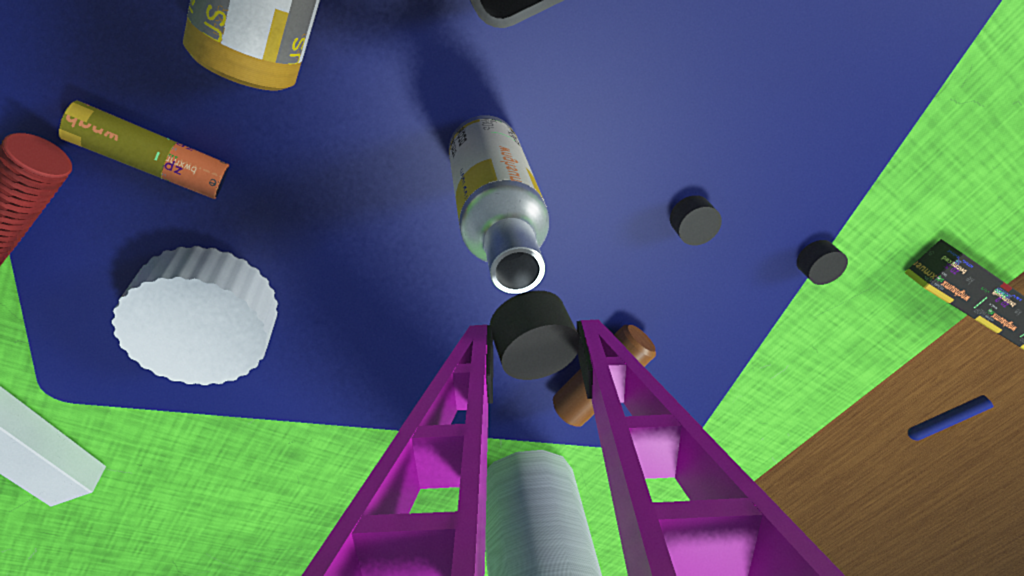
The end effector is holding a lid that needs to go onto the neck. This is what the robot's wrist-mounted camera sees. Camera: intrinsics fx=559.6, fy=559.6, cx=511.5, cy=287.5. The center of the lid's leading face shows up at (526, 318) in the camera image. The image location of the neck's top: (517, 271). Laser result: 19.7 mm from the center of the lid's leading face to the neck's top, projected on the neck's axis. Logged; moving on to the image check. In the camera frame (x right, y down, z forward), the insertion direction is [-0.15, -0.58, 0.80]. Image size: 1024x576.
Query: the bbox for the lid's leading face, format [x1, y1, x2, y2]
[489, 289, 563, 344]

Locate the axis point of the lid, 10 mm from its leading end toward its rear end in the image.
(539, 347)

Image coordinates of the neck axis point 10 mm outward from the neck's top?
(523, 292)

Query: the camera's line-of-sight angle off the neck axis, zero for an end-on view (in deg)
35 degrees

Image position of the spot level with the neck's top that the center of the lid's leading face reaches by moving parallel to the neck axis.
(515, 274)

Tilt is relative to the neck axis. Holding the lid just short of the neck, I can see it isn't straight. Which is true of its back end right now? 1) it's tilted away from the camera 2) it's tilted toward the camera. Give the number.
1

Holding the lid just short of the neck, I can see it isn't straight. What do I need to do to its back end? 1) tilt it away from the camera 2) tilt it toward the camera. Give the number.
2

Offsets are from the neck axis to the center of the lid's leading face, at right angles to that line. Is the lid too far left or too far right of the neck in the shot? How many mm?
Left, 1 mm

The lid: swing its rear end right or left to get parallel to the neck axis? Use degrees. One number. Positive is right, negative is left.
-6

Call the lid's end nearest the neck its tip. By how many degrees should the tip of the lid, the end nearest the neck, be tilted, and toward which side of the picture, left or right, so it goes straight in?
6° to the right
